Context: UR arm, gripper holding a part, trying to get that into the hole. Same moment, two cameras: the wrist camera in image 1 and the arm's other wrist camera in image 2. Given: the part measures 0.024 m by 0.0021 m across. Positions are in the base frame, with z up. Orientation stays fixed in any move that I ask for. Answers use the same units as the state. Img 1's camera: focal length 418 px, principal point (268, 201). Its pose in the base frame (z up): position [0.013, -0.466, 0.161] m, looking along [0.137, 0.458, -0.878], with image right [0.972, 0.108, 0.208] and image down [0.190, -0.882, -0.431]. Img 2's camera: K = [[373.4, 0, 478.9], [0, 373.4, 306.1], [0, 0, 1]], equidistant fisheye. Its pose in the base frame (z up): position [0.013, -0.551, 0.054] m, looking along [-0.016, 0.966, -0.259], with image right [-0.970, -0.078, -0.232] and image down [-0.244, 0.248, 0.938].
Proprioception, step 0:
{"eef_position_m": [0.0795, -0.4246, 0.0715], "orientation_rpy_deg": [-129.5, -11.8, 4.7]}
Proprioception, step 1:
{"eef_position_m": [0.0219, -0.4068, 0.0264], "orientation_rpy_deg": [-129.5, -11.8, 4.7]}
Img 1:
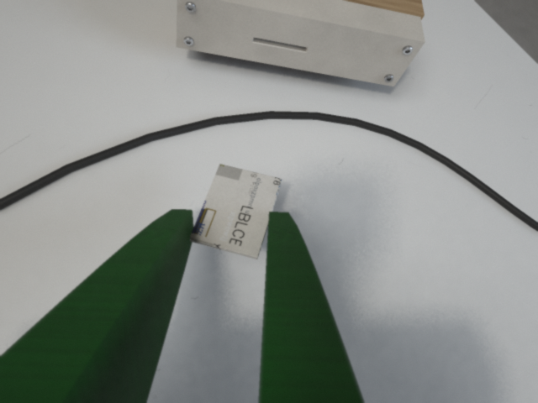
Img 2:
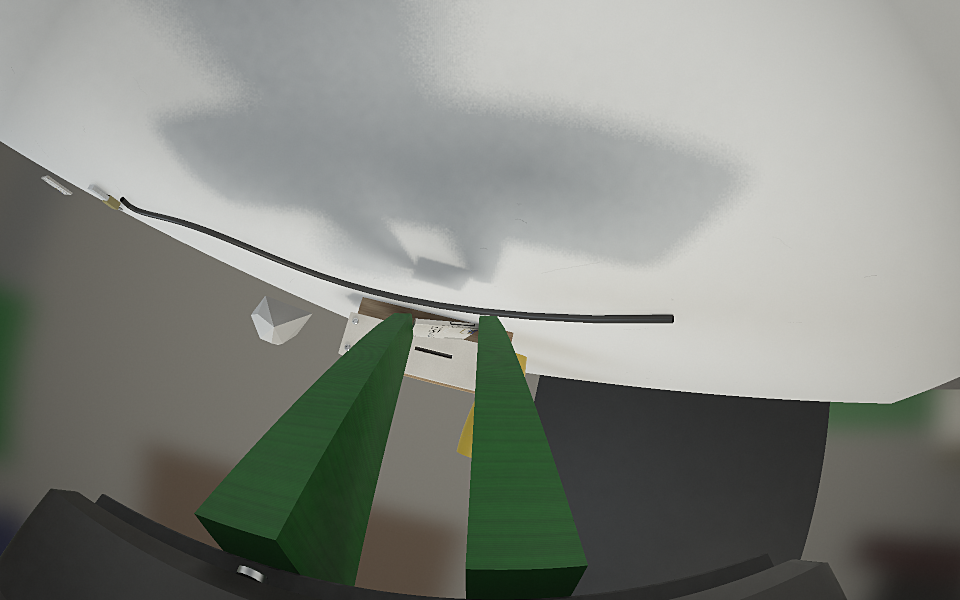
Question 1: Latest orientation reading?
[-129.5, -11.8, 4.7]
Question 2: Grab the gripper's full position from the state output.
[0.0219, -0.4068, 0.0264]
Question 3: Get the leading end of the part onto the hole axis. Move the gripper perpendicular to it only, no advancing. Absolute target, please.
[0.0318, -0.4060, 0.0263]
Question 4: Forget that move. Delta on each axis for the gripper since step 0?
[-0.0576, 0.0178, -0.0451]
